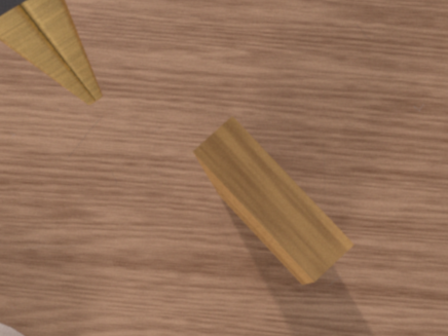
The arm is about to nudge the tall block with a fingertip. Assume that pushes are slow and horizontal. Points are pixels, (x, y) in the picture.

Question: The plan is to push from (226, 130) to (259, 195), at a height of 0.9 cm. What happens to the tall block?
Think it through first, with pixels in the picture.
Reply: In the picture, it goes mostly down.
The center of mass is at (273, 214). Projected to the push's height, it's at (273, 224).
The push's line passes through the center of mass.
Pushing down, through the center of mass, slides it with almost no turn.
Answer: It slides along with almost no turn.
